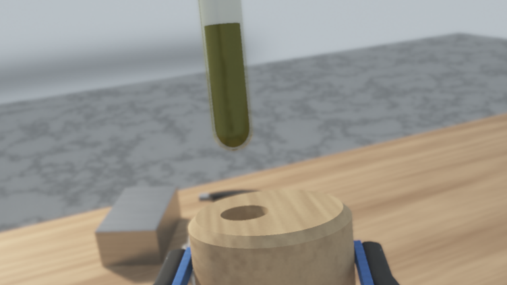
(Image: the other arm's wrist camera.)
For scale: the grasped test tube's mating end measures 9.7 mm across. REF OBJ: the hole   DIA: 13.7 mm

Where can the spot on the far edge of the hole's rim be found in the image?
[243, 205]
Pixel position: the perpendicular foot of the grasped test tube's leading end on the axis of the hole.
[237, 139]
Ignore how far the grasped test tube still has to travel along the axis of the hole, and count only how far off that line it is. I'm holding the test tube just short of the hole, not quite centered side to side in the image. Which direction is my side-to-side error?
Leftward.
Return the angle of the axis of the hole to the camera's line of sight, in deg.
73°
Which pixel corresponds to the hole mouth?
[244, 212]
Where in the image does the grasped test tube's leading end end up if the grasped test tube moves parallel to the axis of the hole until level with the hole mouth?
[243, 231]
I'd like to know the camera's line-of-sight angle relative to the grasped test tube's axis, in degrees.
80°
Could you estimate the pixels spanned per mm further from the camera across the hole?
1.1
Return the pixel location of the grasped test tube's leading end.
[234, 150]
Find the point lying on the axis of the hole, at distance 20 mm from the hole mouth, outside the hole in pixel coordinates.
[237, 142]
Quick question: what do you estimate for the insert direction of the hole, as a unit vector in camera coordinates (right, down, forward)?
[0.09, 0.97, 0.22]
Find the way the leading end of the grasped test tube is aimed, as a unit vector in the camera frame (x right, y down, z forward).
[0.09, 0.97, 0.22]
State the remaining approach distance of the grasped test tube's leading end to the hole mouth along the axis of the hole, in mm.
21 mm
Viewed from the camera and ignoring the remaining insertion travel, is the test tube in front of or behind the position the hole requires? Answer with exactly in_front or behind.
in_front
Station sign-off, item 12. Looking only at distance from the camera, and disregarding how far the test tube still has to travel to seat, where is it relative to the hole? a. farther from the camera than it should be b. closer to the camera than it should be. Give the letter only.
b
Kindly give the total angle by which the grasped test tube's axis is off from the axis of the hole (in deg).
0°
